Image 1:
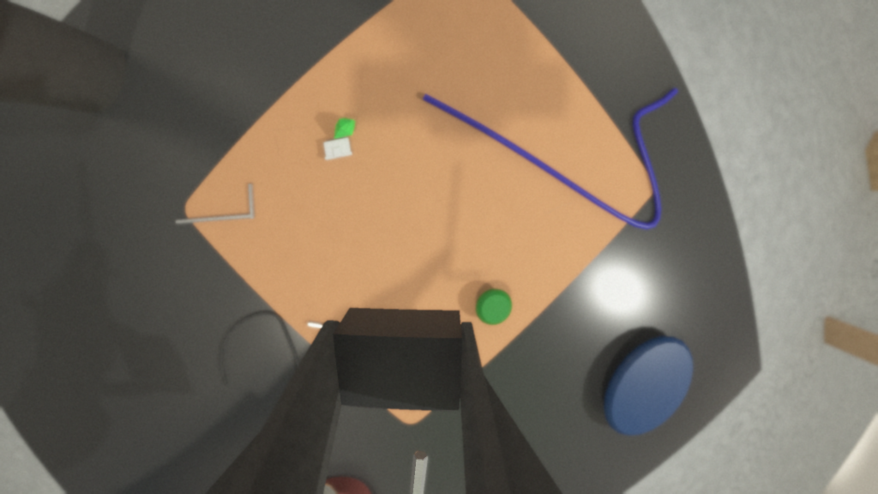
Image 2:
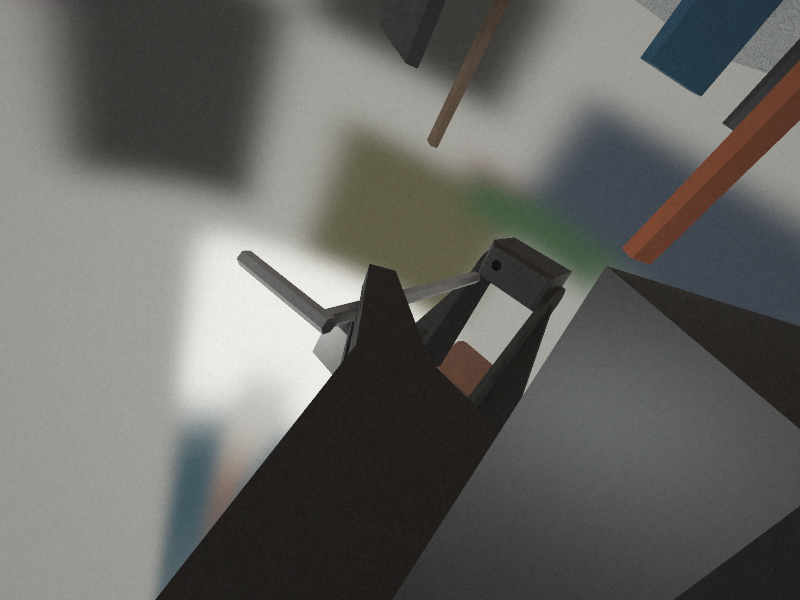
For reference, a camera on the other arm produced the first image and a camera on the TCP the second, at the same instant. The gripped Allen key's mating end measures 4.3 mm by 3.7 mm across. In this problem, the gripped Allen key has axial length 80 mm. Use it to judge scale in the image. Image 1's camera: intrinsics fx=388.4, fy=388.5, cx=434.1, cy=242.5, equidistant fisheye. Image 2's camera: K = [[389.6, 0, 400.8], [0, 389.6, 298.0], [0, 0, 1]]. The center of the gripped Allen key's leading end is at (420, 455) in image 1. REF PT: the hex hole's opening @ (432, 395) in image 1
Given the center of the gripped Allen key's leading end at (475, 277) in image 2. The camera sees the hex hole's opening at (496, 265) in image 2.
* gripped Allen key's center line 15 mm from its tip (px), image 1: (417, 485)
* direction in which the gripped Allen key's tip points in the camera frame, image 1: [0.09, -0.96, -0.28]
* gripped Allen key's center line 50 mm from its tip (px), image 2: (398, 298)
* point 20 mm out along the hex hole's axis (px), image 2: (471, 270)
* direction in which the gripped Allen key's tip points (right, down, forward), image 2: [0.56, -0.16, 0.81]
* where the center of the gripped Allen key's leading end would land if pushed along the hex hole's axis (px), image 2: (502, 270)
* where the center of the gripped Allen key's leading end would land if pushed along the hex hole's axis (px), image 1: (419, 396)
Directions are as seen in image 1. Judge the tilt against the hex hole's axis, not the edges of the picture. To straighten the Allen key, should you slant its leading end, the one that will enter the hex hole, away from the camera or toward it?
away
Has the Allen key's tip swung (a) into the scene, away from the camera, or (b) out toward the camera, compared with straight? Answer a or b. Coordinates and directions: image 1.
b
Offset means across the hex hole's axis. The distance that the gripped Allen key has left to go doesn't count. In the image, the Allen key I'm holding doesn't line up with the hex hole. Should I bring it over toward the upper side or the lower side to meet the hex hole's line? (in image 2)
upper
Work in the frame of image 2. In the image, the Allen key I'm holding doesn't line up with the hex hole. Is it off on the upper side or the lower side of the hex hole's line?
lower
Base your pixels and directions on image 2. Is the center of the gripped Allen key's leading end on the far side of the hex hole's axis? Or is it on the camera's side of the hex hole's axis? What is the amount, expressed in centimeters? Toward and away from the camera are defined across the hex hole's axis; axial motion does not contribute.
camera's side, 0.21 cm
